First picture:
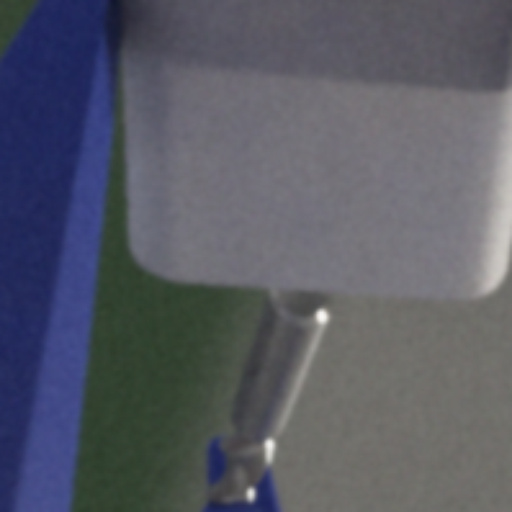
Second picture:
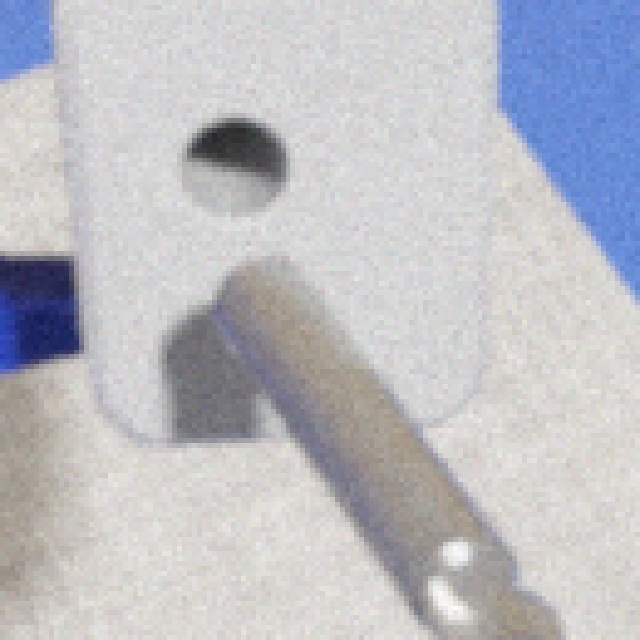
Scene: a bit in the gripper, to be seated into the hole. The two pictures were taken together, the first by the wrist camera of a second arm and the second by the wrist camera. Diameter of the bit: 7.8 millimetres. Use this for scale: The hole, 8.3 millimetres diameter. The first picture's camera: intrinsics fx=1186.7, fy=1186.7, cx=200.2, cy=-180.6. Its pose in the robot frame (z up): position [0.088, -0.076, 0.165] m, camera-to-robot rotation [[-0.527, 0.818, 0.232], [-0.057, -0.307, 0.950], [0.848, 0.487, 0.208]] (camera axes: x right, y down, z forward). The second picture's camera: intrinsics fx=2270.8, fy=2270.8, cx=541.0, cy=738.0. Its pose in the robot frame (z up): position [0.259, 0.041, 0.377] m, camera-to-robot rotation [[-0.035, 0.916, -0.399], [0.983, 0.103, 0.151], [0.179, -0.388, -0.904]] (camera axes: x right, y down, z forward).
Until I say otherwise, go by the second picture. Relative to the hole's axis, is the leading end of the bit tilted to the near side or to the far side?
near side
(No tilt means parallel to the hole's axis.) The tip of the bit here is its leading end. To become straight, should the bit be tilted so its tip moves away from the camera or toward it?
It should be tilted so its tip moves away from the camera.
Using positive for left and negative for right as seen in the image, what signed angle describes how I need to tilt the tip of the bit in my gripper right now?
-13.1°
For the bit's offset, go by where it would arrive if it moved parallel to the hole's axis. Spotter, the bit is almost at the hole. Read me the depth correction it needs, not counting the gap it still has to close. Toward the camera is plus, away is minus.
+4.5 mm
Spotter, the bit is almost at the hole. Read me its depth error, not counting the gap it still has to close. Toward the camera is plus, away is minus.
-4.5 mm
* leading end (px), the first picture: (302,292)
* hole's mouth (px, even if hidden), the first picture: (345,214)
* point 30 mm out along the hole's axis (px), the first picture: (332,391)
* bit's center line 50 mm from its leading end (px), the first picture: (244,450)
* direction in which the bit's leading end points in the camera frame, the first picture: [0.12, -0.74, -0.66]
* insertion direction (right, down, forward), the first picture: [0.00, -0.90, -0.44]
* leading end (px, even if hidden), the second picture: (257,296)
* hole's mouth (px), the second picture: (236,172)
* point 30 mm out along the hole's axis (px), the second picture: (281,340)
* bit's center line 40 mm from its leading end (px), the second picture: (488,620)
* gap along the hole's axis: 1.29 cm
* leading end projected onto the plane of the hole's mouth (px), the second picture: (239,226)
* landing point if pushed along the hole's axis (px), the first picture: (306,212)
